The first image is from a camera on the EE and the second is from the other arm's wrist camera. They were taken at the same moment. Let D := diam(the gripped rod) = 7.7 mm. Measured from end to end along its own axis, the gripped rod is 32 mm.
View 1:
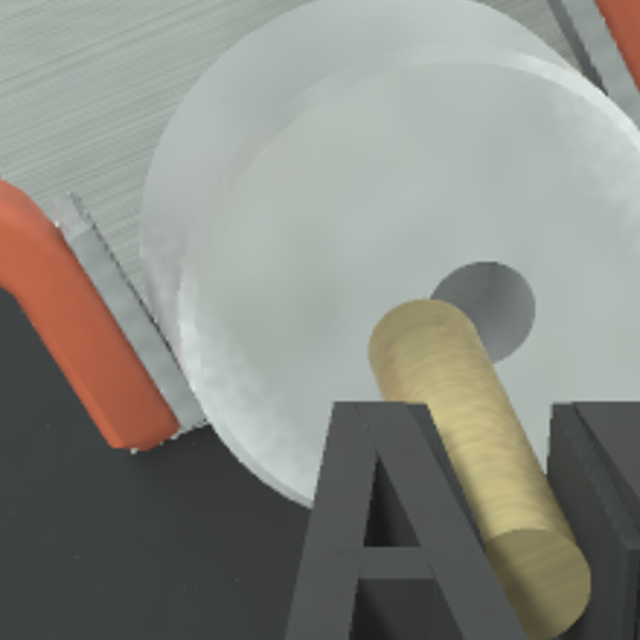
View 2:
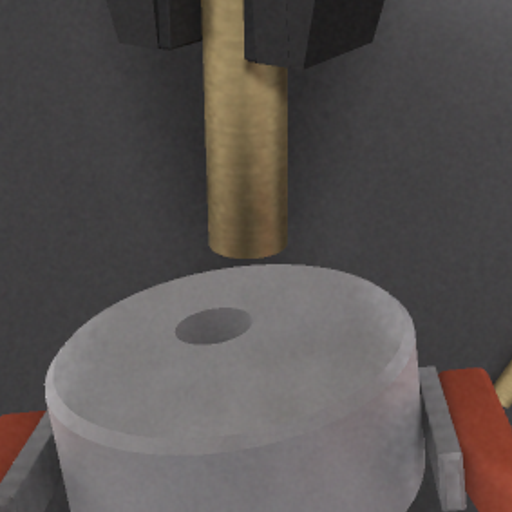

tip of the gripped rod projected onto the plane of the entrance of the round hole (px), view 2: (263, 349)
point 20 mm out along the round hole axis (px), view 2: (186, 149)
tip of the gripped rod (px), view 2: (248, 242)
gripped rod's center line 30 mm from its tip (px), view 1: (518, 572)
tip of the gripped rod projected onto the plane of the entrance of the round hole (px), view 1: (375, 284)
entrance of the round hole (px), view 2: (213, 325)

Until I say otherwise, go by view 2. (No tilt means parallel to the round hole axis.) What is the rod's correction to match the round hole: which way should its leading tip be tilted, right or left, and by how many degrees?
Right, 6.1 degrees

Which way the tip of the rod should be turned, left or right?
It should be turned to the right.
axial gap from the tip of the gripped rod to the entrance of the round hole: 0.0118 m
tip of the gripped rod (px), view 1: (423, 349)
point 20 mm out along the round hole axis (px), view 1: (575, 431)

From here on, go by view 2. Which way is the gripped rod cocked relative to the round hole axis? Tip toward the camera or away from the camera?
away

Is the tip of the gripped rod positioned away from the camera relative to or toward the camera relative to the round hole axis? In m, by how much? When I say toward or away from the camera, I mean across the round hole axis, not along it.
toward, 0.0072 m

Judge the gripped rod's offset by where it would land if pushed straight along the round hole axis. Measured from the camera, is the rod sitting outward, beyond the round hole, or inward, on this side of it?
Inward
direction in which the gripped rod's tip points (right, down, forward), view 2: [-0.02, 0.94, 0.33]
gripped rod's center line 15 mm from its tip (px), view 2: (246, 94)
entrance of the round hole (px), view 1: (480, 314)

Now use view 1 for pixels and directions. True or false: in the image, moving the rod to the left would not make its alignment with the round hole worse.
False
